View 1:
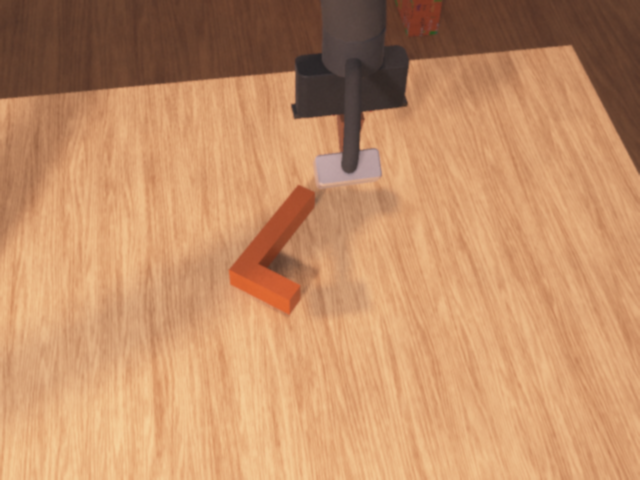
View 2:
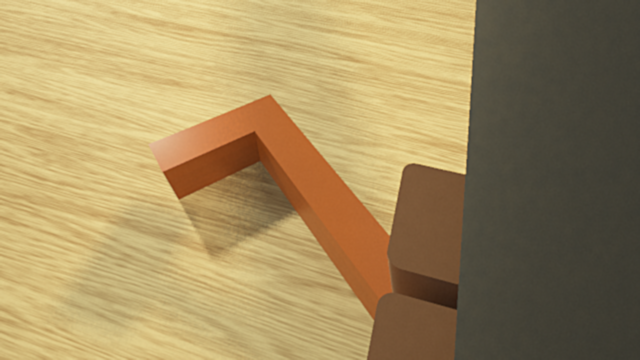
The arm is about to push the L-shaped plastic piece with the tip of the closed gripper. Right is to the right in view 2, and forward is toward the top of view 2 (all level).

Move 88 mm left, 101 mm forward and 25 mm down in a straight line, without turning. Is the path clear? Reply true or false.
true
